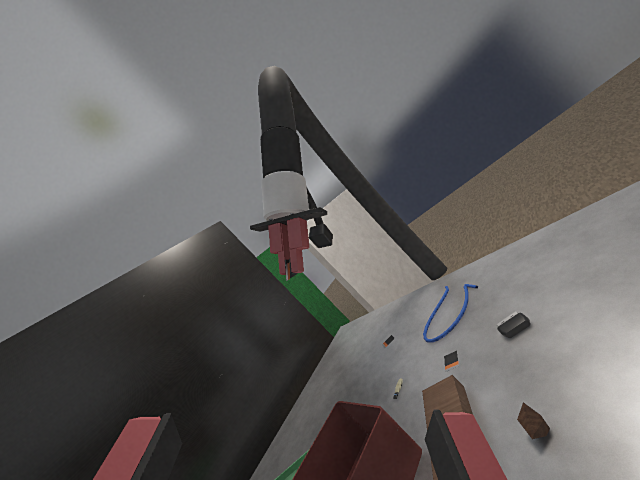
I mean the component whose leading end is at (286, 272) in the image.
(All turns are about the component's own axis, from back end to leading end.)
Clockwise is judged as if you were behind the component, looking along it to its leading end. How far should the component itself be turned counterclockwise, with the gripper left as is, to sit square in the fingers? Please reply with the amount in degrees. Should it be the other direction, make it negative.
-16
